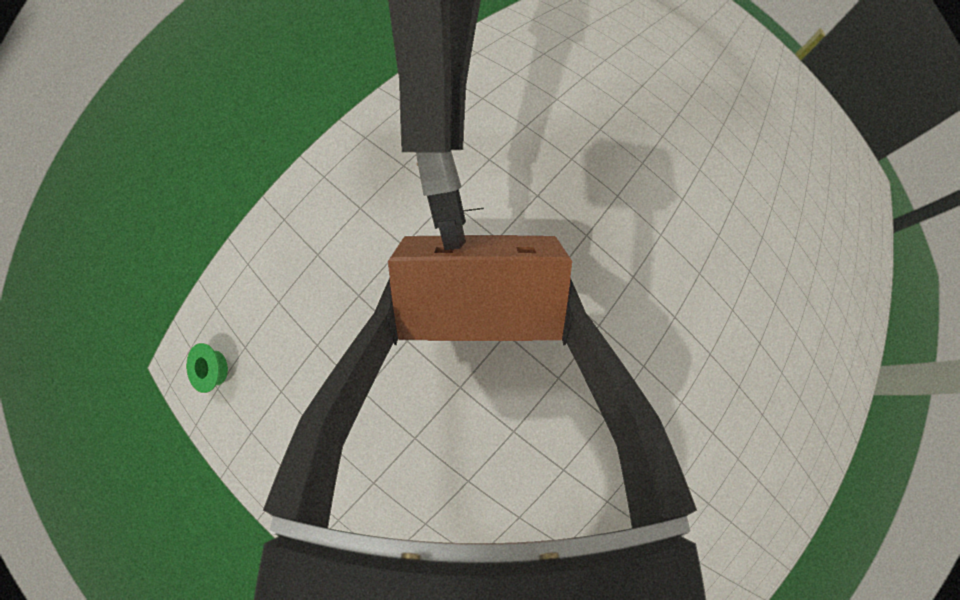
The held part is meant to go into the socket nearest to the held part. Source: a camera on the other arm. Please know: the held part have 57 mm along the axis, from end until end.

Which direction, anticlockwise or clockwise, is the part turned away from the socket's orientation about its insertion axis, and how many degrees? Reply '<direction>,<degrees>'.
clockwise,16
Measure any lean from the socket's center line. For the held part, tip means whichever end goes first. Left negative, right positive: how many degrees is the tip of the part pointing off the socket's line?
11°
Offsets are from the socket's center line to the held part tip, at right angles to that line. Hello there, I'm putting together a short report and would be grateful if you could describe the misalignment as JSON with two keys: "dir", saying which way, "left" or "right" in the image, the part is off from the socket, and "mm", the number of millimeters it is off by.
{"dir": "right", "mm": 5}
